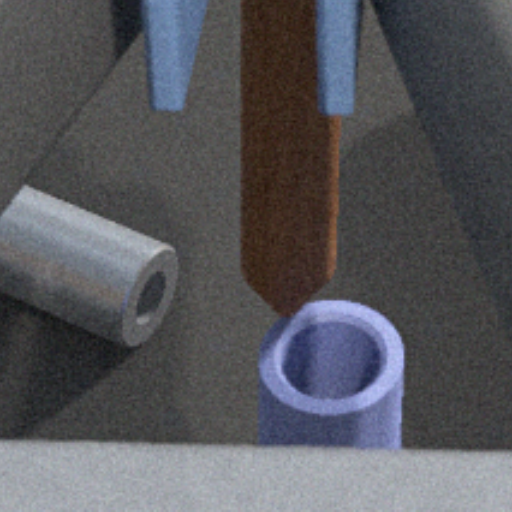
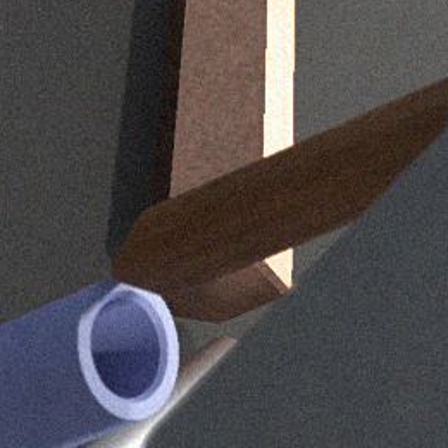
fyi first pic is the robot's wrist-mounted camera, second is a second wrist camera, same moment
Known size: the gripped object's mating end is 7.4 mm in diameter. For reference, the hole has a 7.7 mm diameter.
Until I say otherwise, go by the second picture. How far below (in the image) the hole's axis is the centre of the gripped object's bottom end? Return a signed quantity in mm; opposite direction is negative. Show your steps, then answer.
Tip at (120, 270), hole at (130, 345)
Gap along the axis ≈ 0.2 mm
Pushed straight in, it lands at (118, 271)
Its miss has a component of 73.4 px up in the image
Scale that way ≈ 12.81 px/mm
Offset = 73.4 / 12.81 = 5.7 mm
Final answer: -5.7
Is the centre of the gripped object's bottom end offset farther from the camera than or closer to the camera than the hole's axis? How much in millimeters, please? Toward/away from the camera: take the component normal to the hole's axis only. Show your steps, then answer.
The second picture: tip at (120, 270), hole at (130, 345)
The first picture: tip at (287, 307), hole at (331, 355)
Let g be the gap along the axis, d the offset away from the second picture's camera, and s the offset downward in the second picture
s ≈ -5.7 mm
In the second picture it looks 0.7 mm out along the axis: 0.77 g + 0.64 d + 0.02 s = 0.7
In the first picture it looks -3.5 mm across the axis (right is positive): 0.67 d + 0.74 s = -3.5
Solving: g = 0.2 mm, d = 1.1 mm
Final answer: Farther, 1.1 mm
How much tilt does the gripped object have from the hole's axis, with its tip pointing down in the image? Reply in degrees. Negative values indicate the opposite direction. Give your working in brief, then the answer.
Tip at (120, 270)
20 mm back along its center line: (327, 181)
If it were straight, that would be at (327, 179)
The difference has a component of 1.6 px down in the image
At about 12.99 px/mm, that's 1.6 / 12.99 = 0.1 mm
Its tail end leans asin(0.1 / 20) = 0° that way
Final answer: 0
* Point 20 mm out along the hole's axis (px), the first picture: (336, 141)
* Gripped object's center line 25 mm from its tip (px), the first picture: (291, 42)
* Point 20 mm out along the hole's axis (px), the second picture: (342, 254)
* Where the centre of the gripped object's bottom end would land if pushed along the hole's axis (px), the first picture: (287, 309)
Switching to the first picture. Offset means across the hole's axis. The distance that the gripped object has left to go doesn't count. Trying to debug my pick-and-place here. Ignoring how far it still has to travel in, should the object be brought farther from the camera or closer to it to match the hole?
Closer
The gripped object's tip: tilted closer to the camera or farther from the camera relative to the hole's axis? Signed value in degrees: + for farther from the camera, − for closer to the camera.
0
